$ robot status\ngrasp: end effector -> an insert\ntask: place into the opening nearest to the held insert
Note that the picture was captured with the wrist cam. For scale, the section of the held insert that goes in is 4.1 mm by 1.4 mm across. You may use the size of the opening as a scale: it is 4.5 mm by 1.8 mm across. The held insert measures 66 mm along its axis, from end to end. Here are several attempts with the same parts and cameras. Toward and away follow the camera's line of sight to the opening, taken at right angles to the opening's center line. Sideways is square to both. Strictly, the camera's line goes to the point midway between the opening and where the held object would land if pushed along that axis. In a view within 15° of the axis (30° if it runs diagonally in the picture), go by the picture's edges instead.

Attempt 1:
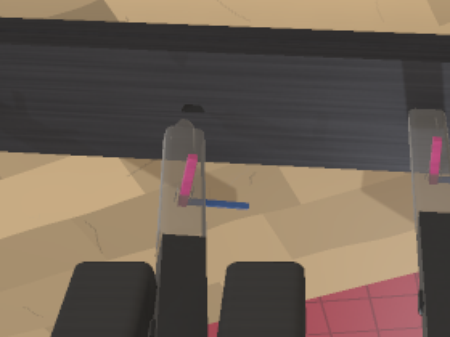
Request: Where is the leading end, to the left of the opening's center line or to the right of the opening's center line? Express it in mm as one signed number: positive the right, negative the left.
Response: -0.7
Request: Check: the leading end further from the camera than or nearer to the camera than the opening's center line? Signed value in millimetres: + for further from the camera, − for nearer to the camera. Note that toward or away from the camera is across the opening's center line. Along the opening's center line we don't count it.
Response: -1.4

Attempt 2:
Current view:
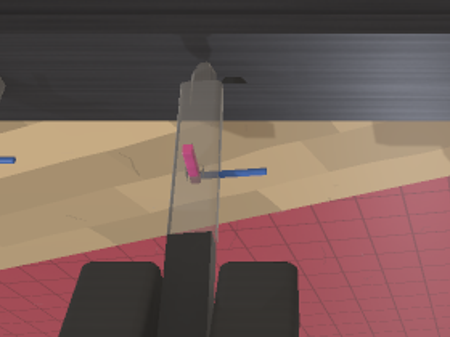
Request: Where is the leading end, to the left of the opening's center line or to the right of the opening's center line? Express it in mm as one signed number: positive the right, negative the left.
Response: -5.5
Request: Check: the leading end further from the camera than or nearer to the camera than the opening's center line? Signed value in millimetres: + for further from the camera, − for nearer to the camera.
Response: -4.6

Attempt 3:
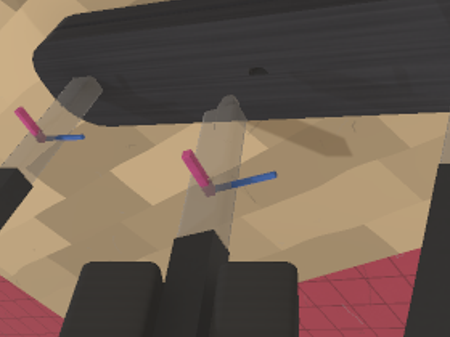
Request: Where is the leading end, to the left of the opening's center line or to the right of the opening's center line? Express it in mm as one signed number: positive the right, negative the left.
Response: -2.4
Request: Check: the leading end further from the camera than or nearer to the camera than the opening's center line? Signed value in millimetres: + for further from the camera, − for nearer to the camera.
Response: -2.5

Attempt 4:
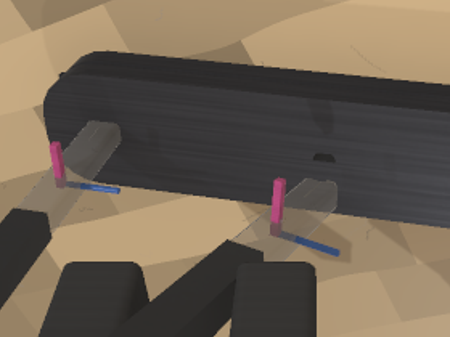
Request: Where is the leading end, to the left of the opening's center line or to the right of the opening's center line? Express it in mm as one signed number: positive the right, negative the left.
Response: +2.6
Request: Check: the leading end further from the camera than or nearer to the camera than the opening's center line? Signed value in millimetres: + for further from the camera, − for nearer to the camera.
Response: +1.3

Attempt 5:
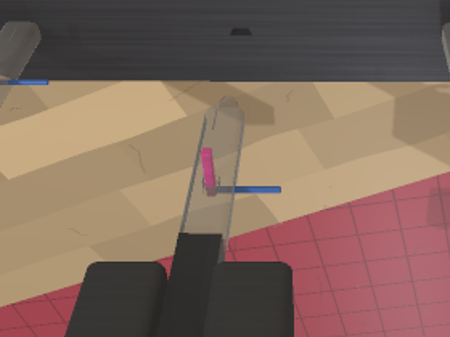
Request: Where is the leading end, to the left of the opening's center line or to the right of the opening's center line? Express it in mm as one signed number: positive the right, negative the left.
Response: 0.0
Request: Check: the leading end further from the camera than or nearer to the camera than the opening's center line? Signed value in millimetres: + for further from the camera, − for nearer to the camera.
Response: 0.0

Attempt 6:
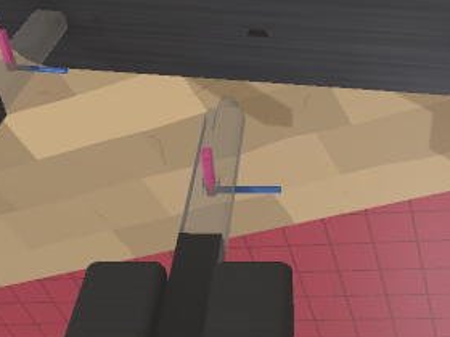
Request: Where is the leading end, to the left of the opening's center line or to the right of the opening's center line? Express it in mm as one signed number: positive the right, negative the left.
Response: -1.5
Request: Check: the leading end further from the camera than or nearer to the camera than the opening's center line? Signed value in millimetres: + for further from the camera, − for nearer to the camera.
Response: -0.5

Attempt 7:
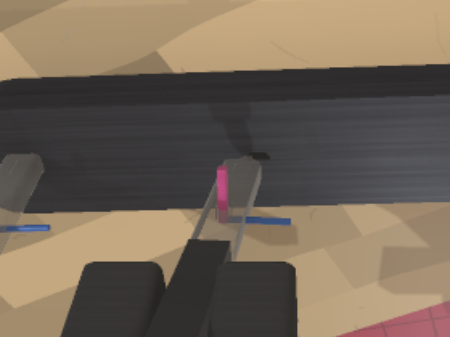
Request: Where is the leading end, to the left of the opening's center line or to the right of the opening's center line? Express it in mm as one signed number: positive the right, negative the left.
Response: -2.0
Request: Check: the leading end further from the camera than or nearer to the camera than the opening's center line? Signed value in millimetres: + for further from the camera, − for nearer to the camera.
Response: +0.4
